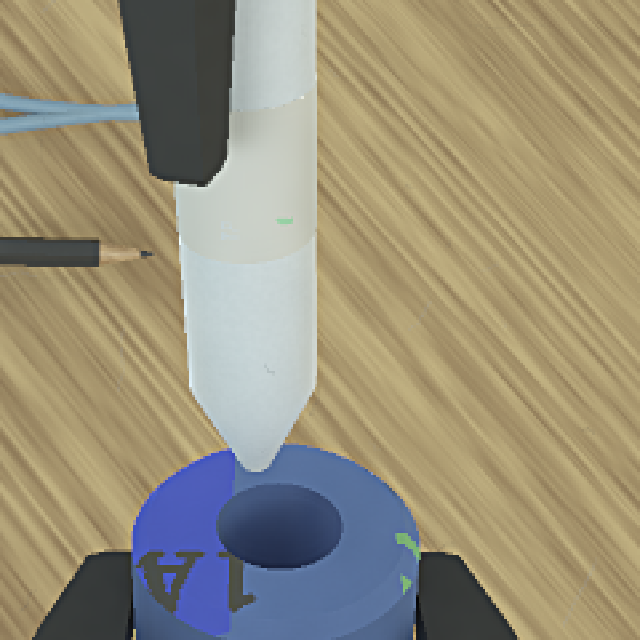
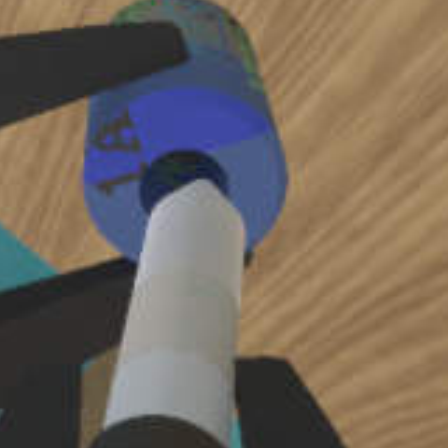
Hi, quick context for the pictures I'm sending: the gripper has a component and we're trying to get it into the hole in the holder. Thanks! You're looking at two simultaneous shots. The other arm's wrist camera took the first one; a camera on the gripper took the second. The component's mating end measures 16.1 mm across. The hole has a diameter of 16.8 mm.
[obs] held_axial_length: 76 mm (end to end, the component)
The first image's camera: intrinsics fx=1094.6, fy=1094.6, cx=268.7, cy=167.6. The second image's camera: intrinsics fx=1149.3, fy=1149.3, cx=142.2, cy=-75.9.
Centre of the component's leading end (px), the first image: (256, 460)
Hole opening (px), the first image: (279, 524)
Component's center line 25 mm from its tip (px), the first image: (250, 310)
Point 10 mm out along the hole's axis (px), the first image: (280, 462)
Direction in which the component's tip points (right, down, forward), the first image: [0.02, 0.87, 0.50]
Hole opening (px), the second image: (184, 190)
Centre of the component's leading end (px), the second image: (202, 189)
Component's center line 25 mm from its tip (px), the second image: (191, 267)
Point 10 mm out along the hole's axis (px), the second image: (187, 218)
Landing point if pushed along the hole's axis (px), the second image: (199, 169)
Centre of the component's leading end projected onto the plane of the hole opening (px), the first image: (255, 504)
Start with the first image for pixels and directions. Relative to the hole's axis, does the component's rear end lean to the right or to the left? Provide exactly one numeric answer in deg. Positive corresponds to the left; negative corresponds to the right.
2
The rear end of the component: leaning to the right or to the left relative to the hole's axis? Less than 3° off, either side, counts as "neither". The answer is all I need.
neither
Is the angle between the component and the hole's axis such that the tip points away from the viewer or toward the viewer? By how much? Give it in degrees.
Away, 8°
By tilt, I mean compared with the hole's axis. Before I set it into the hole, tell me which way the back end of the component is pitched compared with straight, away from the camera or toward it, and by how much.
Toward the camera by 8°
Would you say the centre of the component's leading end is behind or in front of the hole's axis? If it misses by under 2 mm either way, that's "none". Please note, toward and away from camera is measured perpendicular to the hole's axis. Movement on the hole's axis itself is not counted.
Behind
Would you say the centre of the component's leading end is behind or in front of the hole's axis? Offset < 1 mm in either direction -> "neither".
Behind
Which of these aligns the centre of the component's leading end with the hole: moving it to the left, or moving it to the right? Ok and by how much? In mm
Right, 3.2 mm
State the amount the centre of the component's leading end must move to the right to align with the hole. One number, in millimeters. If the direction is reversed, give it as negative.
3.2
